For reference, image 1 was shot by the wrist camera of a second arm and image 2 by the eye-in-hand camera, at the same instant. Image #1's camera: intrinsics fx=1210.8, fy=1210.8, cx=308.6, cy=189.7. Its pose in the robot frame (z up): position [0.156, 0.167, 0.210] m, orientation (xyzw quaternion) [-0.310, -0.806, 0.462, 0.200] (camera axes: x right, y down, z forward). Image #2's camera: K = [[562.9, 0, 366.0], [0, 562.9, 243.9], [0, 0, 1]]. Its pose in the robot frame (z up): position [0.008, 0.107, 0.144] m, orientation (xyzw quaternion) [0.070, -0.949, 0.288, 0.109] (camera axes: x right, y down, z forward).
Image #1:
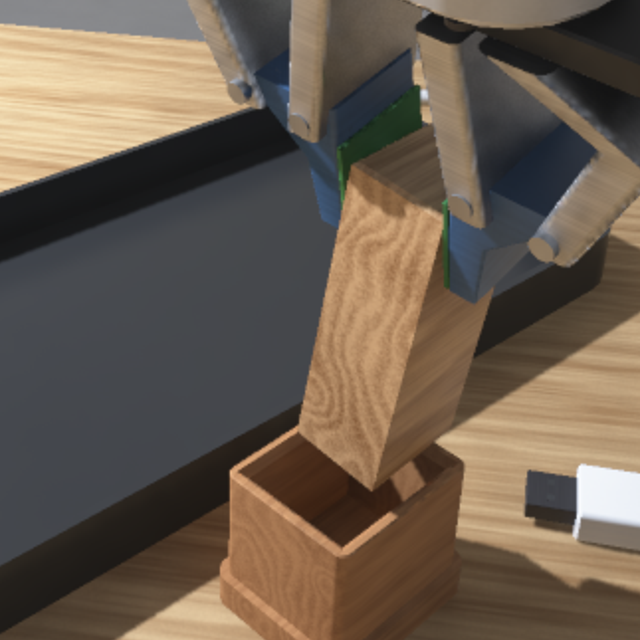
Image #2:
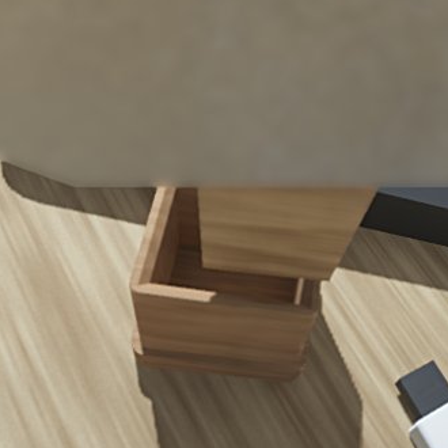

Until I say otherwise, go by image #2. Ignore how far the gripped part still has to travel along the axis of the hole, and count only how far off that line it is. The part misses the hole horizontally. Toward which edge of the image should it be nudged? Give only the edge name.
left

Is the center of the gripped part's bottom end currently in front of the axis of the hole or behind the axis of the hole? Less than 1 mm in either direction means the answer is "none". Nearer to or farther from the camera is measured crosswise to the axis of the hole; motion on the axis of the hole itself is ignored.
none

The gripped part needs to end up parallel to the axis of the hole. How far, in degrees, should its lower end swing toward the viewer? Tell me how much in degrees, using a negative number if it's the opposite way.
9.0

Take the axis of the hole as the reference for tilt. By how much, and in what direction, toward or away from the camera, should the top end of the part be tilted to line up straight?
9.0° away from the camera
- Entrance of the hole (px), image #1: (348, 467)
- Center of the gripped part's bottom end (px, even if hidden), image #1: (374, 432)
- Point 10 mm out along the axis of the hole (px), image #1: (351, 430)
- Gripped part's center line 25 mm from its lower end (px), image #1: (396, 346)
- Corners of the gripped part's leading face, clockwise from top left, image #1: (302, 434), (377, 380), (444, 430), (370, 489)
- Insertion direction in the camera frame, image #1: [-0.04, 0.87, 0.49]
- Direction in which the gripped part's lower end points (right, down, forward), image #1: [-0.14, 0.80, 0.58]
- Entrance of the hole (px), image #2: (237, 238)
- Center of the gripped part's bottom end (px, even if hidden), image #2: (272, 231)
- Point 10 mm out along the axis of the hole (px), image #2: (240, 212)
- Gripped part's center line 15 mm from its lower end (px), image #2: (278, 199)
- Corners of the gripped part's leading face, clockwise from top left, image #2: (220, 185), (329, 201), (324, 278), (208, 265)
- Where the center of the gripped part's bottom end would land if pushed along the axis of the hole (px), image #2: (269, 245)
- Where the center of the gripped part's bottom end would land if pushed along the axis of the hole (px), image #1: (372, 452)
